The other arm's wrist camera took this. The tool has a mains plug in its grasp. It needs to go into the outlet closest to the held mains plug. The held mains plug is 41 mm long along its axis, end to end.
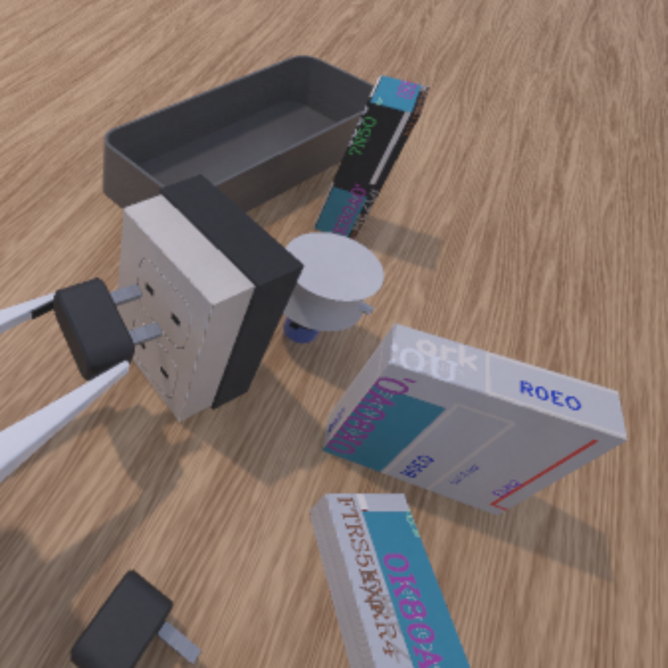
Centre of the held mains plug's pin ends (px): (149, 309)
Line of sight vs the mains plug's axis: 69 degrees
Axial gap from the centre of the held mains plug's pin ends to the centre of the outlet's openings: 7.1 mm
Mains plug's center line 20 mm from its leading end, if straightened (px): (113, 325)
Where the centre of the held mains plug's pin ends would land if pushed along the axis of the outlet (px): (162, 304)
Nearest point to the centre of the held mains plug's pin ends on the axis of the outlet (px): (149, 309)
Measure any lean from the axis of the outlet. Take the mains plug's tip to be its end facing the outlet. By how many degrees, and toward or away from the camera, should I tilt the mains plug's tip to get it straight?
4 degrees, away from the camera.
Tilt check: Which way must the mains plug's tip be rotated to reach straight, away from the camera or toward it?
The tip must be rotated 4° away from the camera.
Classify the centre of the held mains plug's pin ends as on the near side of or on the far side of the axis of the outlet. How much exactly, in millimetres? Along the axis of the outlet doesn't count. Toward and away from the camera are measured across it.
Far side, 0.1 mm
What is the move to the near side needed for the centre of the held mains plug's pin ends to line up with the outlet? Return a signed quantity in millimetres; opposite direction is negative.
+0.1
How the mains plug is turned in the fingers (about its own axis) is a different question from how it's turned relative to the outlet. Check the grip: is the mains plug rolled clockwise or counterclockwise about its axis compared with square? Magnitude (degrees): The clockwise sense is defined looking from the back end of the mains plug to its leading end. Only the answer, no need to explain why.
Clockwise, 13 degrees
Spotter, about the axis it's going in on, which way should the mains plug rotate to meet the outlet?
Counterclockwise
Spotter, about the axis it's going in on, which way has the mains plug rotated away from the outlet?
Clockwise
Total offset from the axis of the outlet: 0.1 mm
